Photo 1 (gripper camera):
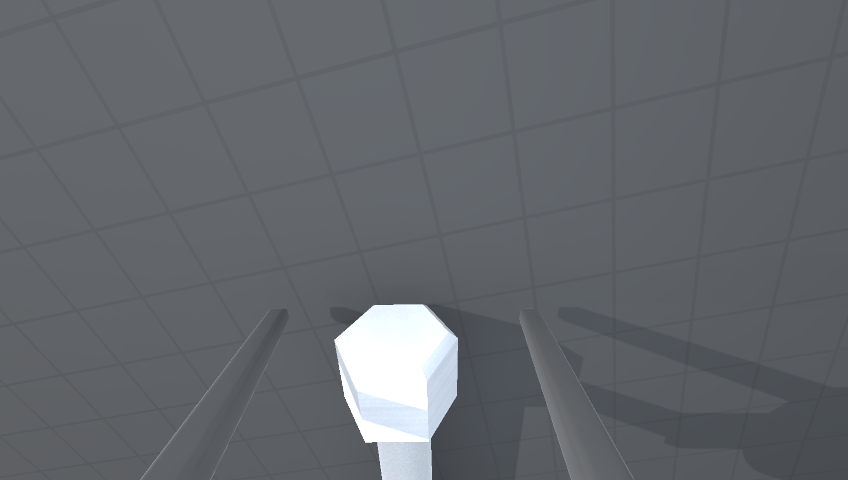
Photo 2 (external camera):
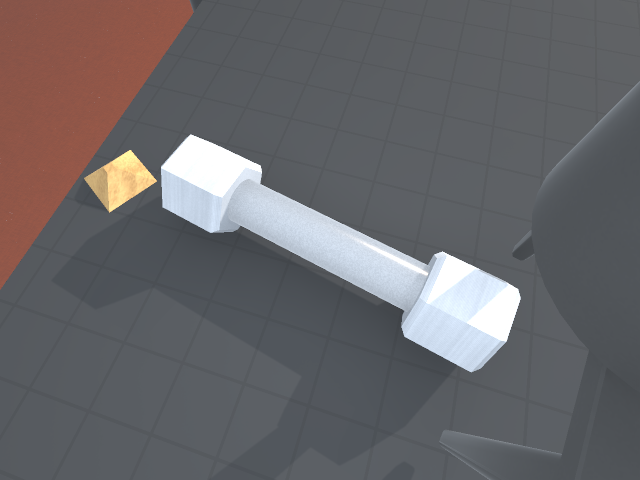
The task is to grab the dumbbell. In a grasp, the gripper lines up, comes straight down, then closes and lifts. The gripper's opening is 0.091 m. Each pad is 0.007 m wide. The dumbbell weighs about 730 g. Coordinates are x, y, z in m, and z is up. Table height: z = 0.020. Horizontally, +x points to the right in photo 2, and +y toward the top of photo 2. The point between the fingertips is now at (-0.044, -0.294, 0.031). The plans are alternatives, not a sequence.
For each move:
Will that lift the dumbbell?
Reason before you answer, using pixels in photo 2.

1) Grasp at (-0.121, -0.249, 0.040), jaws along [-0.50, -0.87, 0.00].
Open fingertips: (273, 321) and (365, 176)
Their height above the table: 0.020 m
Way in: clear.
The fingers overlap it by 0.013 m from their tips.
Width at the pads: 0.023 m
Once gripped, the pads press on it head-on.
Weight: about 730 g
Center of mass: (324, 242), 0.001 m horizontally from the middle of where it's gripped
The pads can hold that.
Answer: Yes.

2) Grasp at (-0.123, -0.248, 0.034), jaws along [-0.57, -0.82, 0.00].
Open fingertips: (265, 317) and (366, 183)
Their height above the table: 0.014 m
Way in: clear.
The fingers overlap it by 0.019 m from their tips.
Width at the pads: 0.024 m
Once gripped, the pads press on it about 5° from head-on.
Weight: about 730 g
Center of mass: (324, 242), 0.003 m horizontally from the middle of where it's gripped
The pads can hold that.
Answer: Yes.

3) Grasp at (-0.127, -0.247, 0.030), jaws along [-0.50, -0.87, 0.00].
Open fingertips: (265, 320) and (353, 182)
Their height above the table: 0.010 m
Way in: clear.
The fingers overlap it by 0.022 m from their tips.
Width at the pads: 0.023 m
Once gripped, the pads press on it head-on.
Weight: about 730 g
Center of mass: (324, 242), 0.007 m horizontally from the middle of where it's gripped
The pads can hold that.
Answer: Yes.

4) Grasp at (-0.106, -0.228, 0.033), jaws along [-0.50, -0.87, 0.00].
Open fingertips: (307, 281) and (387, 152)
Their height above the table: 0.013 m
Way in: clear.
The fingers overlap it by 0.019 m from their tips.
Width at the pads: 0.023 m
Once gripped, the pads press on it head-on.
Weight: about 730 g
Center of mass: (324, 242), 0.002 m horizontally from the middle of where it's gripped
The pads can hold that.
Answer: Yes.
